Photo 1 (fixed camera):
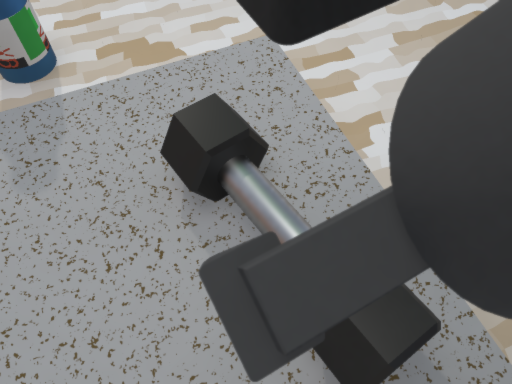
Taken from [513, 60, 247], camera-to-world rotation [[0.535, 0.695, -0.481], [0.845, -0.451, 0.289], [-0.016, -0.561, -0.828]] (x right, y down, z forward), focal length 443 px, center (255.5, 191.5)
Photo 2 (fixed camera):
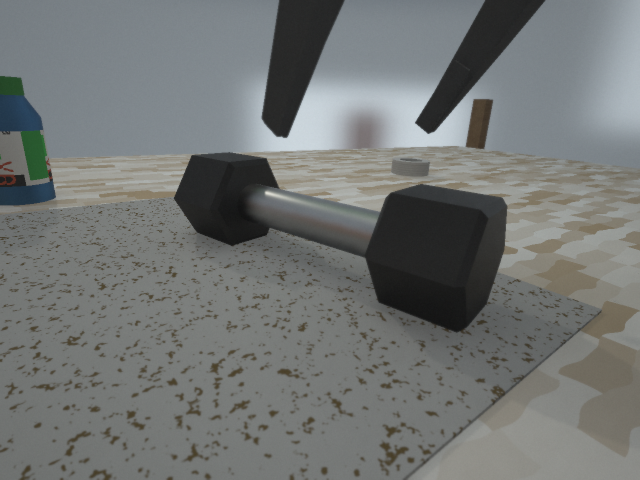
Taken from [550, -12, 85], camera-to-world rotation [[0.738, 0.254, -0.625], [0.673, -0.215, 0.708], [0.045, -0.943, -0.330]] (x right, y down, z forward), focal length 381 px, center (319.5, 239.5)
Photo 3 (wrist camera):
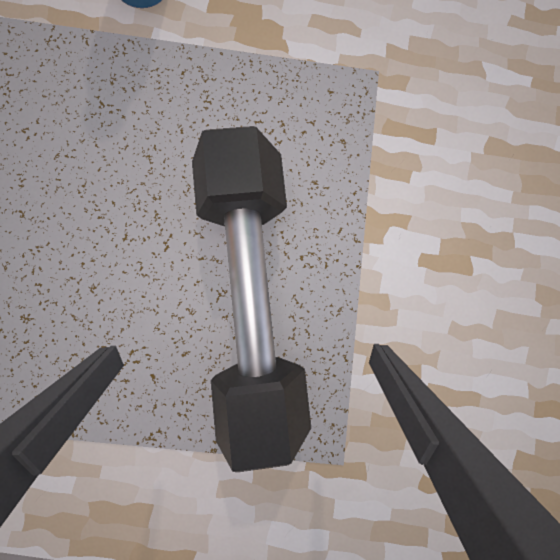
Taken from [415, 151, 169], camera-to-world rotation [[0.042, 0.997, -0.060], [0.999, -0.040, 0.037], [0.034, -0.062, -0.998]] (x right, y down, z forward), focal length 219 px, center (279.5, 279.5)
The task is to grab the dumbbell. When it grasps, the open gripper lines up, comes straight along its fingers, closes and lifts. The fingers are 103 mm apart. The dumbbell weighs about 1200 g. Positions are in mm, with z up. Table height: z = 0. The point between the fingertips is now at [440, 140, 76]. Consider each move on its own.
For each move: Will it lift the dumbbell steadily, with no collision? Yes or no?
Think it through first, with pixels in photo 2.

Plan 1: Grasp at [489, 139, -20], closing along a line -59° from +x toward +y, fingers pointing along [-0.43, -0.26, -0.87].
Open fingertips: [442, 433] and [423, 297]
Their height above the table: -20 mm
Way in: a finger hits the table at [458, 270].
Answer: No

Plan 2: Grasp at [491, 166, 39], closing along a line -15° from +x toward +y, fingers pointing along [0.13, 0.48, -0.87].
Open fingertips: [401, 195] and [603, 255]
Their height above the table: 39 mm
Way in: clear.
The fingers overlap it by 19 mm from their tips.
They meet a corner or a slope.
That's too steep for friction to hold.
Answer: No
